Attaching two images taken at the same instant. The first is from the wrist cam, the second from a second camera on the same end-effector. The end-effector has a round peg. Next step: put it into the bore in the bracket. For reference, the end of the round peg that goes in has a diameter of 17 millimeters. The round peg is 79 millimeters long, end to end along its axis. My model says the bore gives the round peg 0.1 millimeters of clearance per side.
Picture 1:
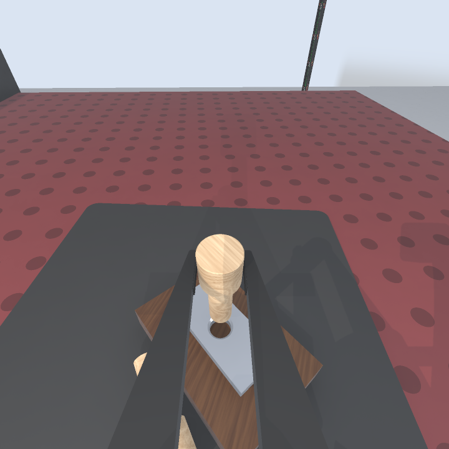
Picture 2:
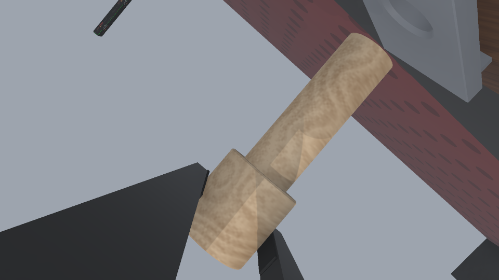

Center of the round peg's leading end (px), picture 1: [220, 312]
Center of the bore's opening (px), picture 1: [220, 326]
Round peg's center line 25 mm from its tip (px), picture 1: [220, 297]
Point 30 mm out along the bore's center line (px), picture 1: [220, 306]
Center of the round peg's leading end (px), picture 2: [370, 51]
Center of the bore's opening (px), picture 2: [406, 16]
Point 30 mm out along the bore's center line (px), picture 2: [338, 90]
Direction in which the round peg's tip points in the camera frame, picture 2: [0.65, -0.76, 0.01]
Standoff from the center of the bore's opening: 13.9 mm
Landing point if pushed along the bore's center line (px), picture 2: [401, 17]
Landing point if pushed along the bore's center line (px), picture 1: [220, 321]
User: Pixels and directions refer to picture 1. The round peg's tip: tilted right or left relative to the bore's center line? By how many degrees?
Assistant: 0 degrees
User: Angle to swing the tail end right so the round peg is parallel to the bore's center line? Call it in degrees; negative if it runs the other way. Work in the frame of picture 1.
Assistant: 0
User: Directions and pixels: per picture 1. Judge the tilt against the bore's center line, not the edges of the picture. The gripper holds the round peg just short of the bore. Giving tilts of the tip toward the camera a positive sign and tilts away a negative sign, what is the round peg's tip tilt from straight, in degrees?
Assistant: -7°
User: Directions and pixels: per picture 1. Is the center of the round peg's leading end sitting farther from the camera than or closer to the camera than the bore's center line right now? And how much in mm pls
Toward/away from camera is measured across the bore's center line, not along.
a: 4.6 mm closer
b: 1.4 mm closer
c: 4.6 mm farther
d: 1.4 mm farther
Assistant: c
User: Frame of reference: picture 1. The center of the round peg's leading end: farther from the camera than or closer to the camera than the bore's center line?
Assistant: Farther
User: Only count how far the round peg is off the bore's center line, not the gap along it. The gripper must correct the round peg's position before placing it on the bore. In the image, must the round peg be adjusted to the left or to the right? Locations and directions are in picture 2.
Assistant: To the right
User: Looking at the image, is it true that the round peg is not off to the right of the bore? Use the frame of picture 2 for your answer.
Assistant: Yes
